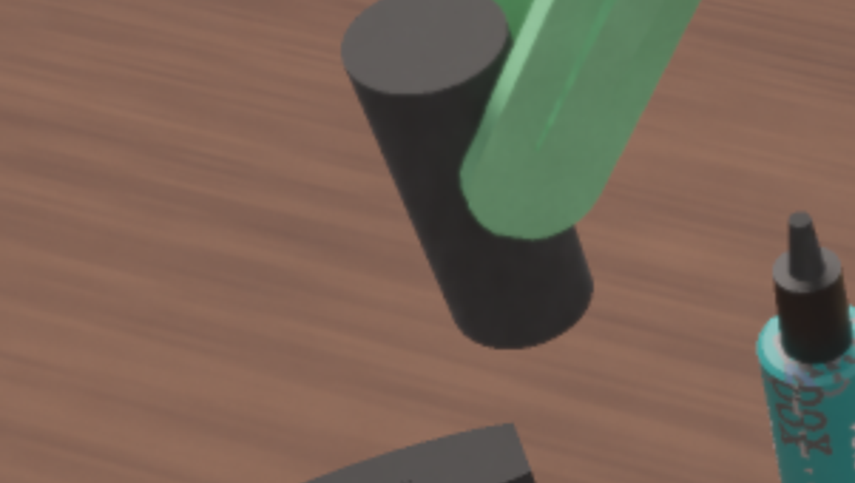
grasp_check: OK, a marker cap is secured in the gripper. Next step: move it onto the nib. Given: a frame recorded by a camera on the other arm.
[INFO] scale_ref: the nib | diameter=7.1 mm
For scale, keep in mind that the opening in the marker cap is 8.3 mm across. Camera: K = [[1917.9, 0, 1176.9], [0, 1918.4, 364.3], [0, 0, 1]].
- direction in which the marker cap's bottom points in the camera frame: [-0.02, 0.62, 0.79]
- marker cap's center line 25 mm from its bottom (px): (442, 83)
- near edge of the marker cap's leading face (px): (531, 349)
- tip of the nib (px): (799, 219)

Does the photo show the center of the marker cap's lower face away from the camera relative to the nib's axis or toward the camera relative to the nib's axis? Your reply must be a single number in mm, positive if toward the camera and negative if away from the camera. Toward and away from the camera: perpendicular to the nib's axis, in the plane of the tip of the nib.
5.0
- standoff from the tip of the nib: 1.5 mm
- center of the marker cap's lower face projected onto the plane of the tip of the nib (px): (527, 310)

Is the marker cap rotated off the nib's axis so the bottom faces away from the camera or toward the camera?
away

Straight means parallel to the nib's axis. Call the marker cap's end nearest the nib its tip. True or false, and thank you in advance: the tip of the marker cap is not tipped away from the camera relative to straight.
False
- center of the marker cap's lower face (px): (523, 298)

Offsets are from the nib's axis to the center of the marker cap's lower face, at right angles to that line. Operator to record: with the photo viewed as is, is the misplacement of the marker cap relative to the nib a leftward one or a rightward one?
Leftward

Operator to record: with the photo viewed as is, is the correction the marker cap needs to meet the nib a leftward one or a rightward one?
Rightward

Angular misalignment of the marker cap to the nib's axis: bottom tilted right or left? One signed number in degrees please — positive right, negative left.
2.3

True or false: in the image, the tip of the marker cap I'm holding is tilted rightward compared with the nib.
True
